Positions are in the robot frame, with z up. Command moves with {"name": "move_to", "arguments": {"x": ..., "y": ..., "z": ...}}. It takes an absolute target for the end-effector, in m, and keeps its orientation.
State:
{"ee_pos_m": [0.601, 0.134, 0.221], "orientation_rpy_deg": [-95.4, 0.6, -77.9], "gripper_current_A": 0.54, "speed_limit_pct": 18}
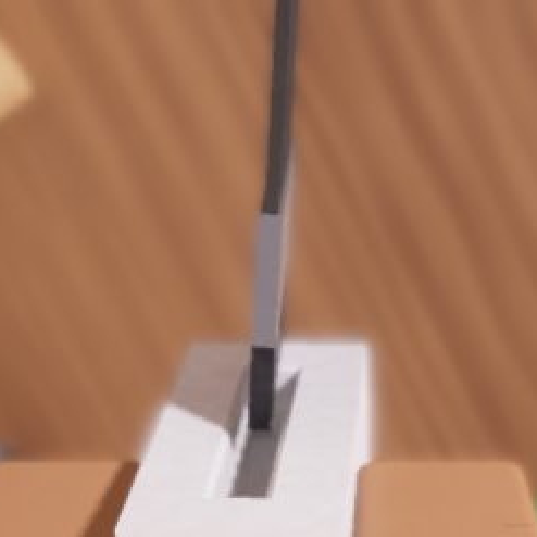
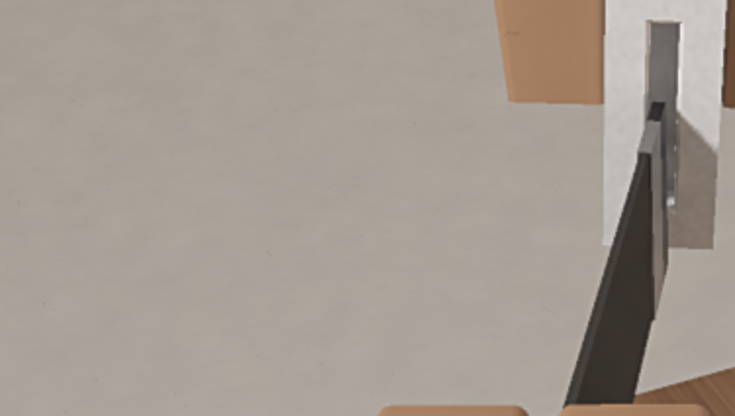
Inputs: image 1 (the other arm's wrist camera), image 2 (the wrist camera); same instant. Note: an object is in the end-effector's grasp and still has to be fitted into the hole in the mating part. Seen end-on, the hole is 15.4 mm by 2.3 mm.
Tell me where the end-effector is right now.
[0.601, 0.134, 0.221]

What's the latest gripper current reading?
0.54 A
